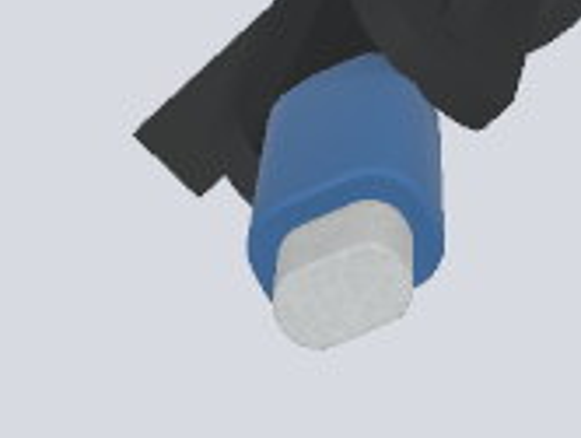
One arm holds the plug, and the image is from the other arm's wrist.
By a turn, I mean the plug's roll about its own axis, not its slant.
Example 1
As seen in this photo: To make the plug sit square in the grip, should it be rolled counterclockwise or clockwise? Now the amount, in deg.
counterclockwise, 20 degrees
